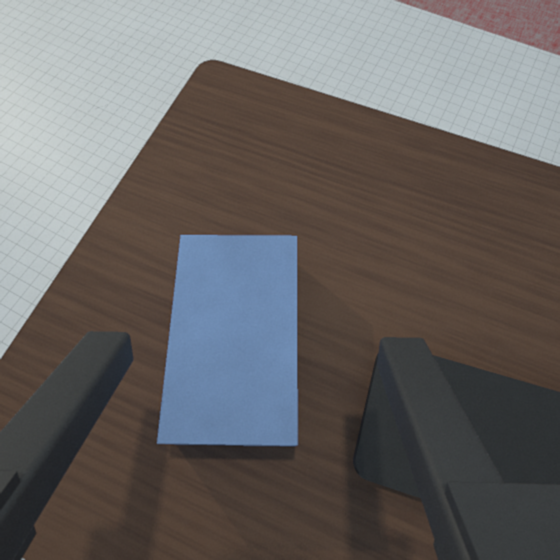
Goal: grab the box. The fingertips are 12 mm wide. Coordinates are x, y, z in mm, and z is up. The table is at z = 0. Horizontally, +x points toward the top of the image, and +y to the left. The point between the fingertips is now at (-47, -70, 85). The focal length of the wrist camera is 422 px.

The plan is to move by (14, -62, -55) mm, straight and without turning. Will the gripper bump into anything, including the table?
Yes
